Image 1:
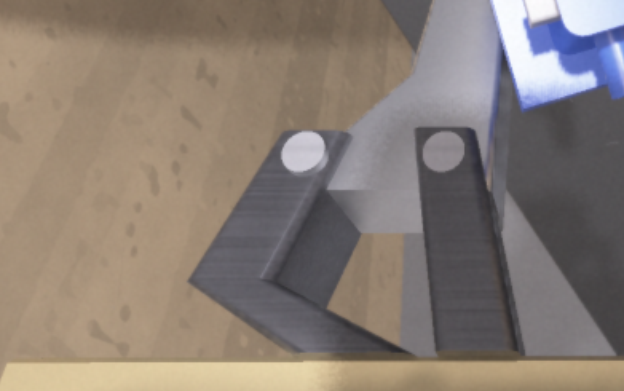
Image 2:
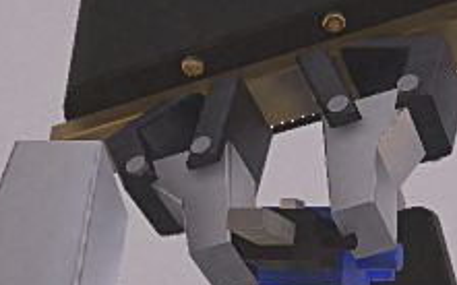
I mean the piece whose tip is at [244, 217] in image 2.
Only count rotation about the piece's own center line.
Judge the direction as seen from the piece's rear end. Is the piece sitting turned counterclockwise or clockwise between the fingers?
Counterclockwise

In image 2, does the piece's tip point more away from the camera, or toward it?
Toward

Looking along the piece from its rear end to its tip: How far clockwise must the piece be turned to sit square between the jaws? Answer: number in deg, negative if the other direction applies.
17

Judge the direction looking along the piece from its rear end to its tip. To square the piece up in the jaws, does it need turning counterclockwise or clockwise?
Clockwise

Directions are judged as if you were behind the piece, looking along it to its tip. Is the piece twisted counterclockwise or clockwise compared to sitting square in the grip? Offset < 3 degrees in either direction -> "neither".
Counterclockwise
